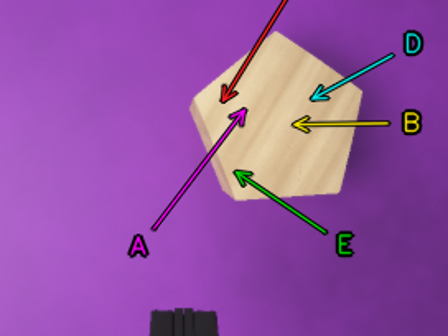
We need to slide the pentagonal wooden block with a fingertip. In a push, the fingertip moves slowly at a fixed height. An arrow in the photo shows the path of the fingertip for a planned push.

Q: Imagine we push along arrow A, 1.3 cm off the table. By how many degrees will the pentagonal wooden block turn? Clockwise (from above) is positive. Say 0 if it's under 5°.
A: 23
